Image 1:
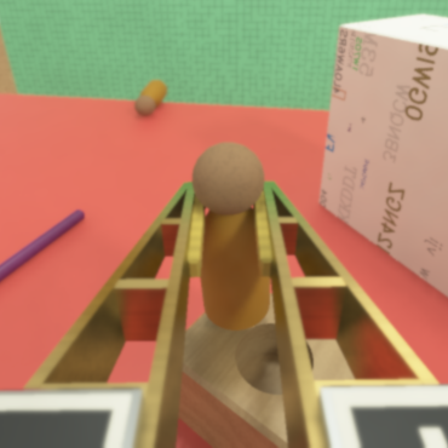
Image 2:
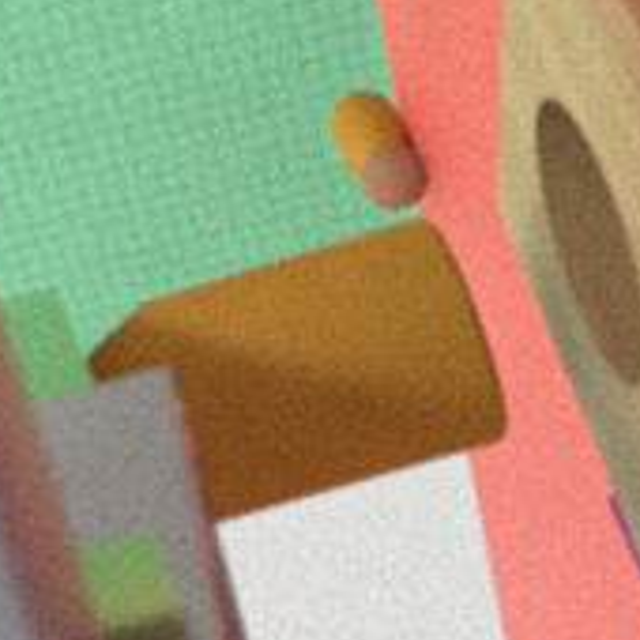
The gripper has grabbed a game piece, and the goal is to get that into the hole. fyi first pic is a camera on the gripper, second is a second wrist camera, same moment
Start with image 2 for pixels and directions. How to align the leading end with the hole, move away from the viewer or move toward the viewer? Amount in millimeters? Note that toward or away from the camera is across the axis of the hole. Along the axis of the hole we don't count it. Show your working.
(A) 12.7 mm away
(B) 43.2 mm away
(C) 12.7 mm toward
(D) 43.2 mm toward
Image 2: leading end at (464, 325), hole at (587, 240)
Image 1: leading end at (236, 302), hole at (273, 355)
Let g be the gap along the axis, d the offset away from image 2's camera, and s the offset downward in image 2
s ≈ 3.6 mm
In image 2 it looks 9.8 mm out along the axis: 0.97 g + 0.23 d = 9.8
In image 1 it looks -10.3 mm across the axis (right is positive): -0.58 d - 0.82 s = -10.3
Solving: g = 7.1 mm, d = 12.7 mm
Answer: C

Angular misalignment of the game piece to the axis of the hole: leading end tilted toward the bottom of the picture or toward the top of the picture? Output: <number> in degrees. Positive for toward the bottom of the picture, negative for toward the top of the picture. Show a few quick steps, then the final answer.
Leading end at (464, 325)
20 mm back along its center line: (202, 403)
If it were straight, that would be at (198, 388)
The difference has a component of 16.0 px toward the bottom of the picture
At about 13.84 px/mm, that's 16.0 / 13.84 = 1.2 mm
Its back end leans asin(1.2 / 20) = 3° that way, so its leading end points toward the top of the picture
Answer: -3
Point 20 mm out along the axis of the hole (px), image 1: (278, 296)
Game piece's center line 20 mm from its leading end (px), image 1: (232, 243)
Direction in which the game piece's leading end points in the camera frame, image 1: [0.06, 0.86, 0.50]
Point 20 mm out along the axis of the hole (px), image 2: (279, 314)
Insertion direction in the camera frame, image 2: [0.96, -0.25, -0.10]
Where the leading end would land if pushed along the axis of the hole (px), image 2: (562, 302)
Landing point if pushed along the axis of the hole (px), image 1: (236, 322)

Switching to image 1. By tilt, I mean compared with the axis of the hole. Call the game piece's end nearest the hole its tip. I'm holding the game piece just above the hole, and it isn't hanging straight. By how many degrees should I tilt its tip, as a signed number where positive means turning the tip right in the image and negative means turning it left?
-3°

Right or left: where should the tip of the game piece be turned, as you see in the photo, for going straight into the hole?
left
